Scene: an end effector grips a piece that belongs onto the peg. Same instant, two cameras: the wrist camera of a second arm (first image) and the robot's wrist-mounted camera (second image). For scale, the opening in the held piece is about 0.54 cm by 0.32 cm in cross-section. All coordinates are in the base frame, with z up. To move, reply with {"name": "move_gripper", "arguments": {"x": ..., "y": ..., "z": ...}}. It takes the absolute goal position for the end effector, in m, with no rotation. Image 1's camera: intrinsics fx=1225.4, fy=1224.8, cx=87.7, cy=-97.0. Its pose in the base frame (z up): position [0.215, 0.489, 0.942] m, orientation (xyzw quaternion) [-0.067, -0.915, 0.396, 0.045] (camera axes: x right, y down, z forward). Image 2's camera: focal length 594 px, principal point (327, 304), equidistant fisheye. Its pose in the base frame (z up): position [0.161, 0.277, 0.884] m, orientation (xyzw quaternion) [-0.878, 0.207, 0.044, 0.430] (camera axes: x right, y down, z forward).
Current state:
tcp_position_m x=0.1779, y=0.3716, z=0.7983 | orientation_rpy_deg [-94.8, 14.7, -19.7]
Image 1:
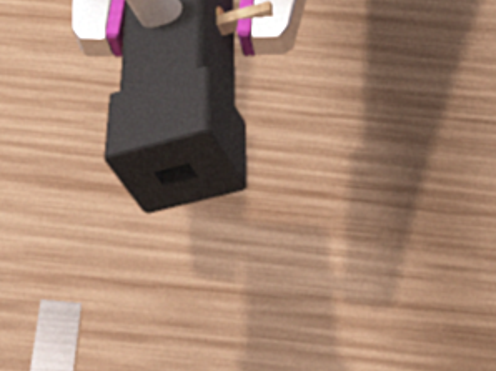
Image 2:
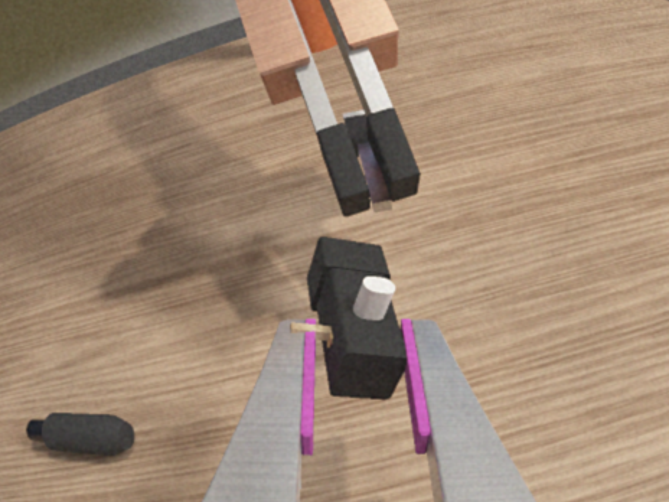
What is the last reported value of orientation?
[-94.8, 14.7, -19.7]
